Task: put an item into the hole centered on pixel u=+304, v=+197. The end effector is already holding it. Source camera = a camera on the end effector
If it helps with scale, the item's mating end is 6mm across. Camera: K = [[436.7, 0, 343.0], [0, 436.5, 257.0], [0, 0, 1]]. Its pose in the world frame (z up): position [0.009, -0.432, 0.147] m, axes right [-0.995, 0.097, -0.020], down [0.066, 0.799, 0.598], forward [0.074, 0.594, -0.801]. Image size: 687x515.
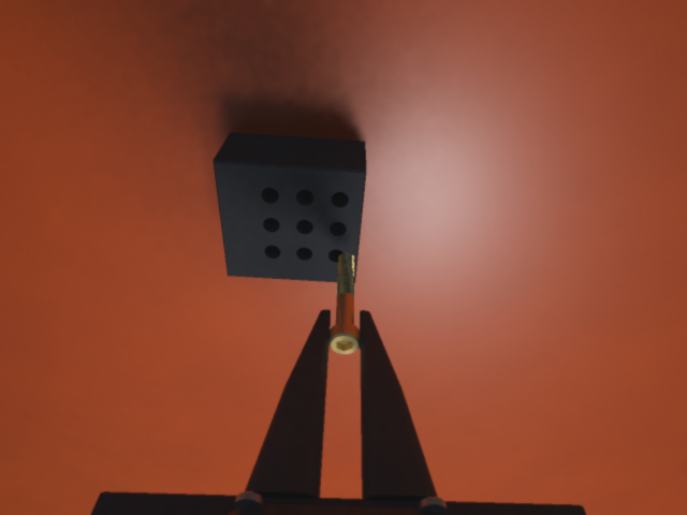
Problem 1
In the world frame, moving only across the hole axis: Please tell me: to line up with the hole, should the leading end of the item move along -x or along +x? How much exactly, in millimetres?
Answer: +x, 12.8 mm

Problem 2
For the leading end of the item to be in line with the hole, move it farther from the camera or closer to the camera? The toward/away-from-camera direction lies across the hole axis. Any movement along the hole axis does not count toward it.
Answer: closer

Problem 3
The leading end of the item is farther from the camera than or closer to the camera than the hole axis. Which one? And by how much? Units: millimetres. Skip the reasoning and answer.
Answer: farther, 18.9 mm

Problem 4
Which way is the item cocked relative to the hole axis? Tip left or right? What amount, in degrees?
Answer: 0 degrees

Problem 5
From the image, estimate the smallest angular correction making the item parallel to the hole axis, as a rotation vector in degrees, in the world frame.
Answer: [1, 0, 0]

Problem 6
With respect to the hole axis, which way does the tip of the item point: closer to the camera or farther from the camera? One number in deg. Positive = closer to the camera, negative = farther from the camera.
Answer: +1

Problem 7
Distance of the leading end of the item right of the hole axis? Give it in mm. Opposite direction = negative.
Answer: +16.9

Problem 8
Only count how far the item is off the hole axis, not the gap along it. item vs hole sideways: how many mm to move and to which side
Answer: 16.9 mm, left

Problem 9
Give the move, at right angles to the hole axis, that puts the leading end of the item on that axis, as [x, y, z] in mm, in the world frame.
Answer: [12.8, -21.9, 0.0]

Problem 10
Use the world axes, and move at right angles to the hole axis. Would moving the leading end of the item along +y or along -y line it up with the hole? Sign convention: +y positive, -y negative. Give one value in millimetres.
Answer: -21.9
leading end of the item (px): [346, 258]
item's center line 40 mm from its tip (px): [344, 342]
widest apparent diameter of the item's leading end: 16 px
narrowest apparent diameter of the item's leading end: 12 px
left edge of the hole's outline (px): [296, 196]
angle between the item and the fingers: 1 degree
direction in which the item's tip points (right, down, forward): [0.02, -0.62, 0.79]

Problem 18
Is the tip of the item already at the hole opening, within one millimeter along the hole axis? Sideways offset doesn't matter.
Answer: no
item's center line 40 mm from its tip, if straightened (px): [344, 340]
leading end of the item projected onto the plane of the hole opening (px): [346, 245]
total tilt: 1 degree
